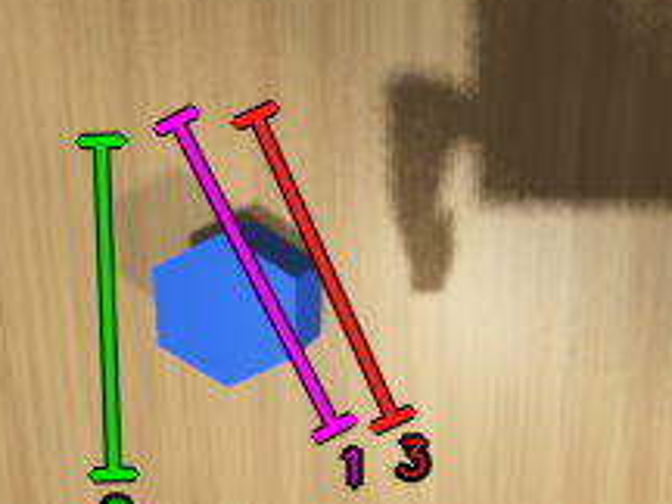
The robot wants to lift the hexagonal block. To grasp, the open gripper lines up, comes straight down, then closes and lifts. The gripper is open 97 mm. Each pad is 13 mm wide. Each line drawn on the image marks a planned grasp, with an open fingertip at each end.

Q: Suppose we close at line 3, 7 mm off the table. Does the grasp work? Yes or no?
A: No
